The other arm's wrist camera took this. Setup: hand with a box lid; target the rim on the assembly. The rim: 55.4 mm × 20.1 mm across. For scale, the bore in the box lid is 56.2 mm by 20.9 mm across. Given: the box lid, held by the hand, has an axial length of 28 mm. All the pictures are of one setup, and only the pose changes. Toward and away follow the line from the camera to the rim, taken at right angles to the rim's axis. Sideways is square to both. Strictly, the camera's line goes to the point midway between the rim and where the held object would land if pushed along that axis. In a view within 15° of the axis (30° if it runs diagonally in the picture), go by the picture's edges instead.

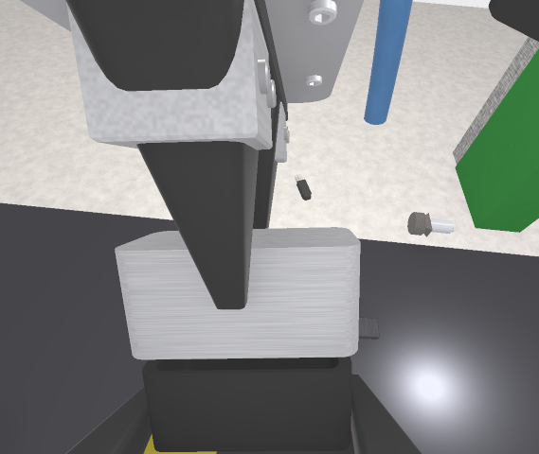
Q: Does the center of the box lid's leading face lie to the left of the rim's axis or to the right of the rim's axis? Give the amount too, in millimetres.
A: 0.0 mm
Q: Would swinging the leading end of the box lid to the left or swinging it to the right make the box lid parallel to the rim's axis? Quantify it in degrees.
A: 0°
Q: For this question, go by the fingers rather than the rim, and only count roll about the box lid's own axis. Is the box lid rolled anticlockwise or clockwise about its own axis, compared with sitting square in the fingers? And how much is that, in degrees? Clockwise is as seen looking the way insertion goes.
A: 0°
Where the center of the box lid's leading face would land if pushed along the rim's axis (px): (251, 348)
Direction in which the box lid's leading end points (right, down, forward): [0.02, 0.98, 0.20]

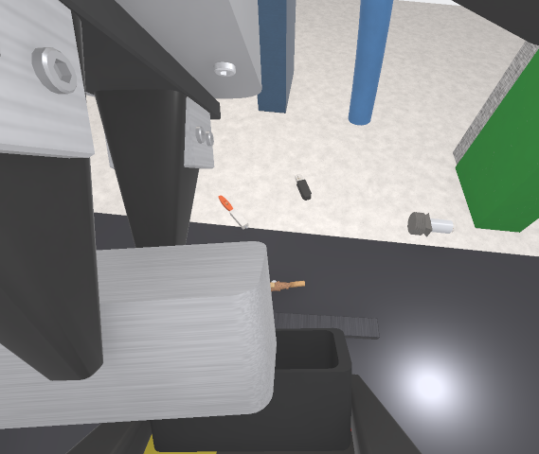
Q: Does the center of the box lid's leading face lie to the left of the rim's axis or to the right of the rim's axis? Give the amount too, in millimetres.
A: 24.6 mm left
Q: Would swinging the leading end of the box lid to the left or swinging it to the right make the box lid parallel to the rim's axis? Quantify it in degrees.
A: 5° left
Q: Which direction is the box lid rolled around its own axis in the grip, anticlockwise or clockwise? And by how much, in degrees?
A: 0°
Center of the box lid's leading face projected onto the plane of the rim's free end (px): (155, 385)
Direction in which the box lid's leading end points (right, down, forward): [0.05, 0.93, 0.35]
